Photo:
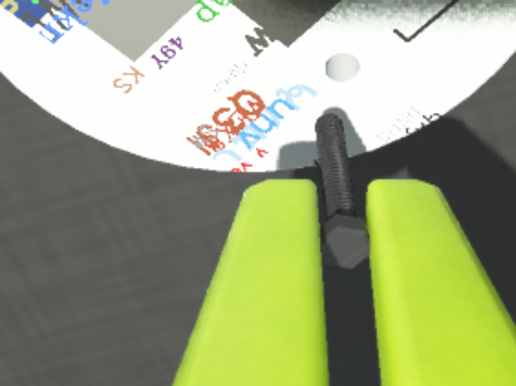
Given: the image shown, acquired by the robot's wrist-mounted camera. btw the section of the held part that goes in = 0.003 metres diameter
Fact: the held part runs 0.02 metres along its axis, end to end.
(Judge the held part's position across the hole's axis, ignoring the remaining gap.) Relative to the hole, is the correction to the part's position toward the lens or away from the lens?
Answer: Toward the lens

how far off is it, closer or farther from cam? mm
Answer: farther, 4.3 mm

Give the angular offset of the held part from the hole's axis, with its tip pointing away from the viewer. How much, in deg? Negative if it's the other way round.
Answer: 0

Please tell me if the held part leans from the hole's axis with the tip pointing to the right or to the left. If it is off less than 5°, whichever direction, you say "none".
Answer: none

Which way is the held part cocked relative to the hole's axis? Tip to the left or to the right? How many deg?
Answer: Left, 1°
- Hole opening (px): [342, 67]
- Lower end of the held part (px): [328, 124]
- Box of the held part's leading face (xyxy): [314, 112, 343, 135]
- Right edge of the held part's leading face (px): [343, 122]
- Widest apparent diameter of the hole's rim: 36 px
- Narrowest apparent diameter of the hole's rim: 29 px
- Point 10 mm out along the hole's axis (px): [349, 125]
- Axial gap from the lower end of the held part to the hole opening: 3.8 mm
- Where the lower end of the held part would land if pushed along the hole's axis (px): [326, 102]
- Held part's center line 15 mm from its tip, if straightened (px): [338, 218]
